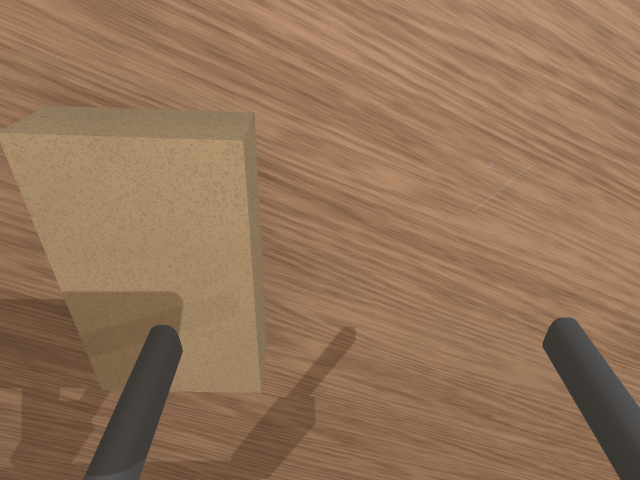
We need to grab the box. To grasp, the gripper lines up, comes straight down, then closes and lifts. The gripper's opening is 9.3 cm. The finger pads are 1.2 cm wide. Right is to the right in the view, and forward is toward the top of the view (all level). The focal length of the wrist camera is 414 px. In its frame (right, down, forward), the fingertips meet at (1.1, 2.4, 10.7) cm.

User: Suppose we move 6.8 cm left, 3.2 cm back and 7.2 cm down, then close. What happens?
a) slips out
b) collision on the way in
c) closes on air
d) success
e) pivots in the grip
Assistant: d
